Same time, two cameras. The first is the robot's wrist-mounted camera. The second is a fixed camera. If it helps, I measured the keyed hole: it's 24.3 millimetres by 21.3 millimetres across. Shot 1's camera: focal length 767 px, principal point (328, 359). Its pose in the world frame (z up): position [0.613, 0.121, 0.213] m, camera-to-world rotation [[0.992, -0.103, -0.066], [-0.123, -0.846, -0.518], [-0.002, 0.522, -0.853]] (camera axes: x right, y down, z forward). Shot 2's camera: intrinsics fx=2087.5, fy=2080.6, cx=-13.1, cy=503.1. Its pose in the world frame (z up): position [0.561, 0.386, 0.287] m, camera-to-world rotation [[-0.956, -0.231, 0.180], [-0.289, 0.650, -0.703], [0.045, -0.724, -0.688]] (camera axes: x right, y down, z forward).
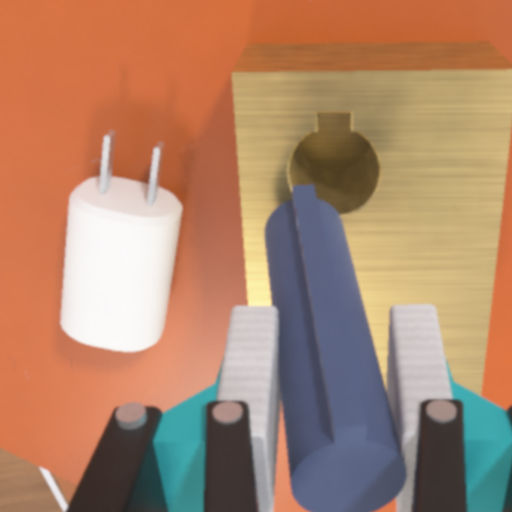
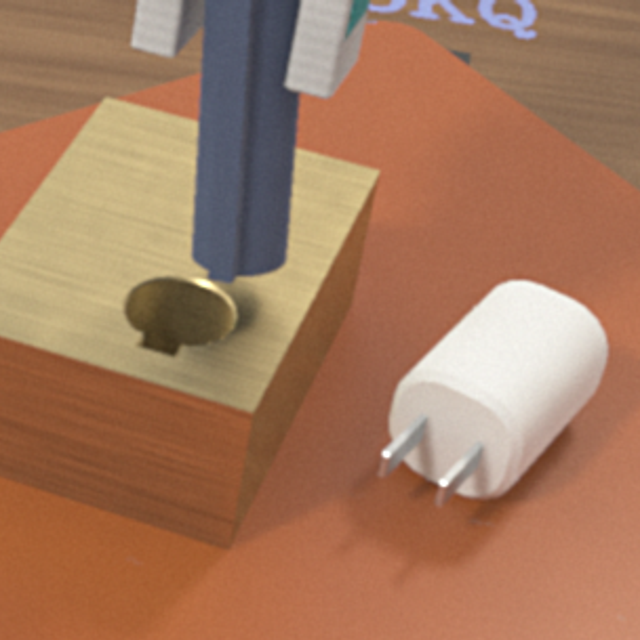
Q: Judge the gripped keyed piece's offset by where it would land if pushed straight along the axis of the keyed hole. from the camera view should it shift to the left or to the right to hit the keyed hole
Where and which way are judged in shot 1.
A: to the right
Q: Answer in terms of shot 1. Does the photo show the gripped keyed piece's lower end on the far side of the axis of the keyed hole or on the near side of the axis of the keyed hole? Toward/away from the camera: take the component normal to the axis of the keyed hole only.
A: far side
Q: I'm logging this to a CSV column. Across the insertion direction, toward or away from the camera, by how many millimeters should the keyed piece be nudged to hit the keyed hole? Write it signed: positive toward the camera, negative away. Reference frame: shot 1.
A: 12
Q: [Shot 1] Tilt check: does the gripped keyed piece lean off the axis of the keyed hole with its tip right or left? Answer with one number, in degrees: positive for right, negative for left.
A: -7.3
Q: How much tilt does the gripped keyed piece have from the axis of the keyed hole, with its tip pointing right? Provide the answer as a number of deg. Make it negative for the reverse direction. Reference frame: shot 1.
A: -7.3
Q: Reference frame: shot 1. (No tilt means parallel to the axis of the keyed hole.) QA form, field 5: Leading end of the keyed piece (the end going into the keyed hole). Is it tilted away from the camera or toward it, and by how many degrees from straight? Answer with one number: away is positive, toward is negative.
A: -8.6°
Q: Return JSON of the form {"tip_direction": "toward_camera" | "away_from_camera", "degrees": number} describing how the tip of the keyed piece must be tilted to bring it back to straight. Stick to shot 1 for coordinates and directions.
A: {"tip_direction": "away_from_camera", "degrees": 8.6}
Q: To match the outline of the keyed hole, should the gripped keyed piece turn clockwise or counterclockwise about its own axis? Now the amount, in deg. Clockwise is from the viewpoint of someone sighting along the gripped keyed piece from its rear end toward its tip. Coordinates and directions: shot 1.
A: 0.0°
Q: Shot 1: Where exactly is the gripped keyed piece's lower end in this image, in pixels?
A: (304, 233)
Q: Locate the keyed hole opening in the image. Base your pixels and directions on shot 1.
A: (334, 173)
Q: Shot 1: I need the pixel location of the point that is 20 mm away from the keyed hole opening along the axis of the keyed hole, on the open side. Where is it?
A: (334, 202)
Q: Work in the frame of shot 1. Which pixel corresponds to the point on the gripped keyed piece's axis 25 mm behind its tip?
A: (315, 295)
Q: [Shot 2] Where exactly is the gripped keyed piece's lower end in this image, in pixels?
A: (238, 255)
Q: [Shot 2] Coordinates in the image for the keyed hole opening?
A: (179, 310)
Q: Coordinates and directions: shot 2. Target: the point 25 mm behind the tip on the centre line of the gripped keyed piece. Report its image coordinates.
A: (247, 136)
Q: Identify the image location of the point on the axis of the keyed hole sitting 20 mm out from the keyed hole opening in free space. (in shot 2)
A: (191, 227)
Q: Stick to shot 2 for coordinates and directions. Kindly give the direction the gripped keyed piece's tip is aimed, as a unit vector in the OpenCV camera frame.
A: [0.00, 0.84, 0.54]
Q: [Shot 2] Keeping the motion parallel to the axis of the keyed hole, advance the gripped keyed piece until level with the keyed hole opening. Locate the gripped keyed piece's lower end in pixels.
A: (233, 288)
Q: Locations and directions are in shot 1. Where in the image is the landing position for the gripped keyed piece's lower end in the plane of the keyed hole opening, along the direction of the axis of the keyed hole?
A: (304, 220)
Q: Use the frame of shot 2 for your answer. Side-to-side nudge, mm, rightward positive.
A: -10 mm
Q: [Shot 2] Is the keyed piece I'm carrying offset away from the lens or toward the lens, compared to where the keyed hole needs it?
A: It's offset away from the lens.
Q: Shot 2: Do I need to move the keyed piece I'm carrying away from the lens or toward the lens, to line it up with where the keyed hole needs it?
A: I need to move it toward the lens.
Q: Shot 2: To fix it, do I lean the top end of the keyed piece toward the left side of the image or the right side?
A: Right side
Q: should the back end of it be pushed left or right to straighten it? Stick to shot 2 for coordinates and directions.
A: right
